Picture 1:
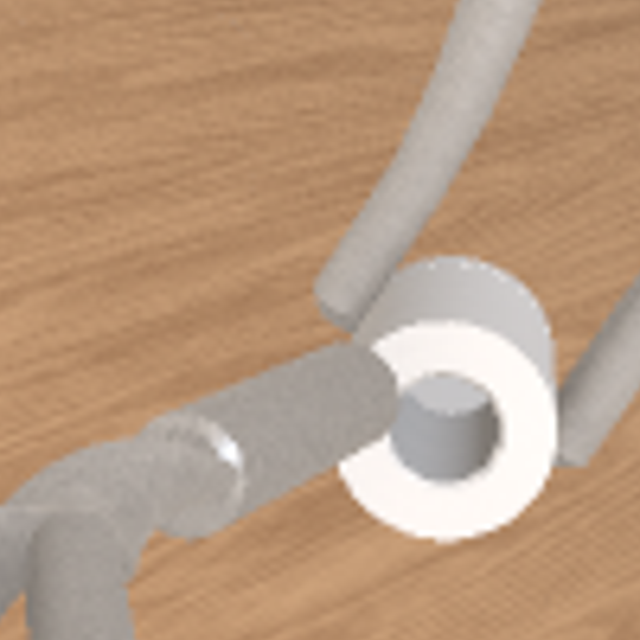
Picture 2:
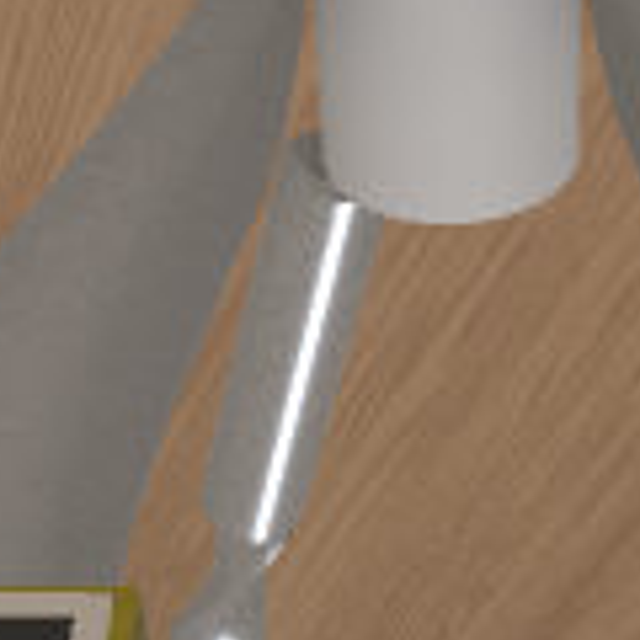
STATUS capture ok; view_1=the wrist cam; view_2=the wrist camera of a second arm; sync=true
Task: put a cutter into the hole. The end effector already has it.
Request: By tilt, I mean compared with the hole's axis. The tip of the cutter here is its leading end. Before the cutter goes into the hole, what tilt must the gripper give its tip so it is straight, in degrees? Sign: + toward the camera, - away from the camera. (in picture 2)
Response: -2.8°

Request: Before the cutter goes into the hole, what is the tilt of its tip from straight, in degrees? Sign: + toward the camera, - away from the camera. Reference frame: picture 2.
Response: +2.8°

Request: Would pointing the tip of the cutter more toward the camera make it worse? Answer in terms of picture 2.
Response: Yes

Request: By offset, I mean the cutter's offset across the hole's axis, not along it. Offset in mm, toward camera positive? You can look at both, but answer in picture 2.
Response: -1.9 mm

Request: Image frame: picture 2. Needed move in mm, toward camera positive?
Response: 1.9 mm

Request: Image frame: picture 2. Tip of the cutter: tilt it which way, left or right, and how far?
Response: 15.1° to the left

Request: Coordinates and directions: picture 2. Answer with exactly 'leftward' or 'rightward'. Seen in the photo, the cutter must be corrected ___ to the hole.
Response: rightward
